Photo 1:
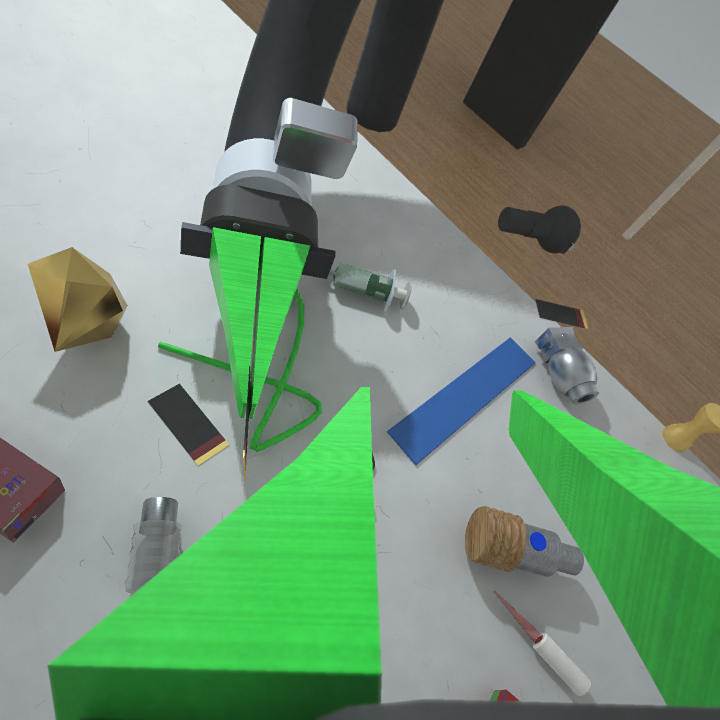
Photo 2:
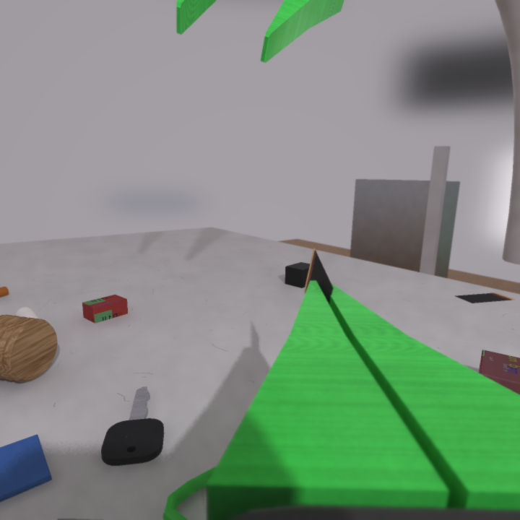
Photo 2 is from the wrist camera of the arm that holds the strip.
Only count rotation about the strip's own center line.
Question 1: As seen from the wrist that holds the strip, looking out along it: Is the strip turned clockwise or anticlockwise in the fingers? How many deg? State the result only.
Clockwise, 9°
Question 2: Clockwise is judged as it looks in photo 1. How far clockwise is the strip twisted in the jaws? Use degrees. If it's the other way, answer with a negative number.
-9
